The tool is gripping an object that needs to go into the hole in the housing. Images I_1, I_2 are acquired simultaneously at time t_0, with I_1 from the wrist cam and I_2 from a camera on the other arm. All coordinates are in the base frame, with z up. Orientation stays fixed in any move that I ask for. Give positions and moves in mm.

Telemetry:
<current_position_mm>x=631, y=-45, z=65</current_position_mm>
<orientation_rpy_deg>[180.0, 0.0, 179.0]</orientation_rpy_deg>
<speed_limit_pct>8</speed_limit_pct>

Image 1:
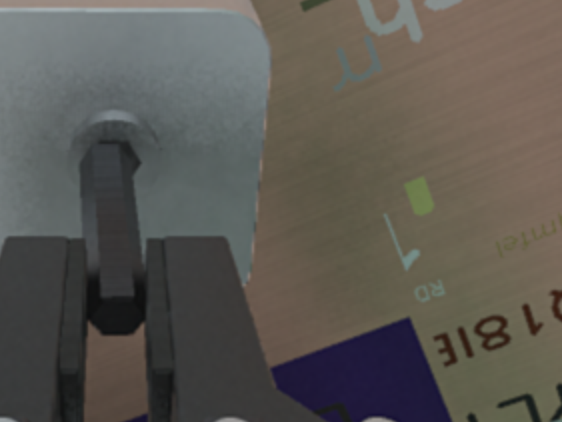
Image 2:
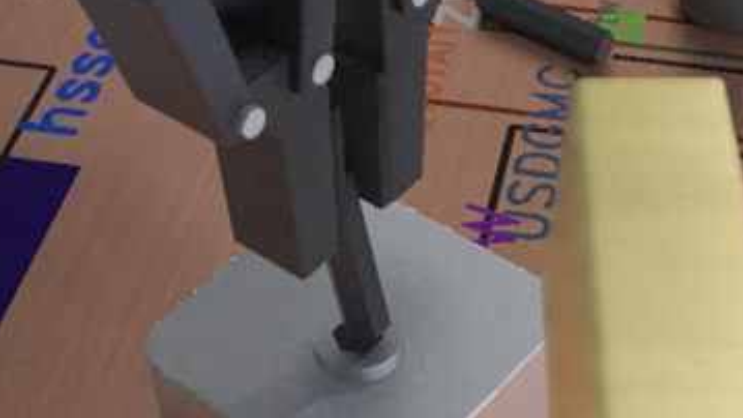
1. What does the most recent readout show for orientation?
[180.0, 0.0, 179.0]
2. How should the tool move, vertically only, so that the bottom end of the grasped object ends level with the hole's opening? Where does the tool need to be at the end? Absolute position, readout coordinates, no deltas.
x=631, y=-45, z=63
